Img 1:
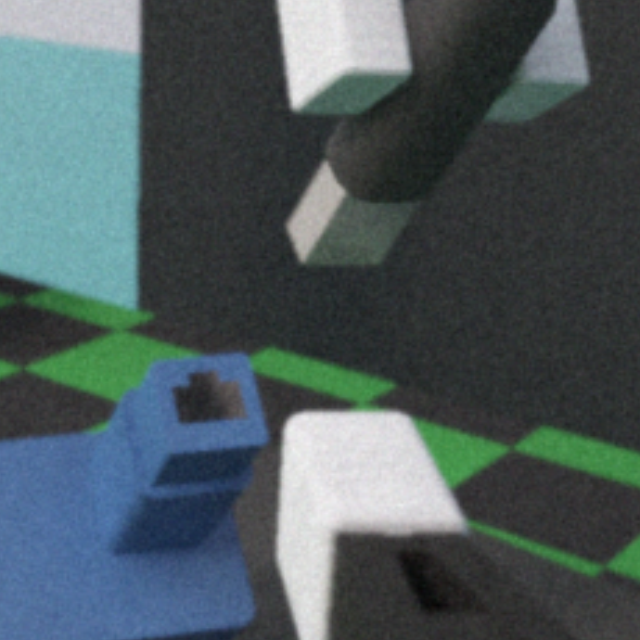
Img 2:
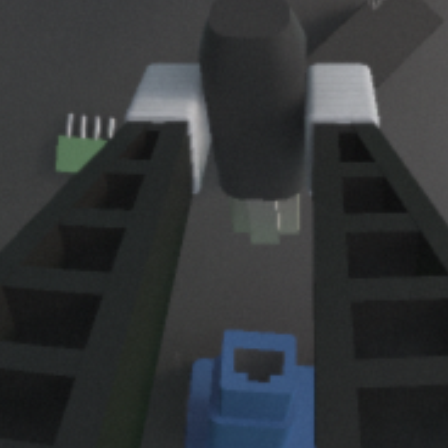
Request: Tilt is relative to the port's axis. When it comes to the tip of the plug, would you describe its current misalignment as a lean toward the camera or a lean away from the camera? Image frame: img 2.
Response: Away
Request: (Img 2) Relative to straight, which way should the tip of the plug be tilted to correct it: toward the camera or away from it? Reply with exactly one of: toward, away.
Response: toward
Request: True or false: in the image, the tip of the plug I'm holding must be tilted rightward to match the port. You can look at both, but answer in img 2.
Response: False
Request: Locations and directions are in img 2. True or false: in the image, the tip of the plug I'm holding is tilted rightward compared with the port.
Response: True
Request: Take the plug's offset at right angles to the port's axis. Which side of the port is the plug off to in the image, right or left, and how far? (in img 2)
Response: Left, 3.6 mm
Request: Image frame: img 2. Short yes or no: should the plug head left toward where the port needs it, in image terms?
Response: No
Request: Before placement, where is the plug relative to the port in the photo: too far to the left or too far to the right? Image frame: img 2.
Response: It's too far to the left.
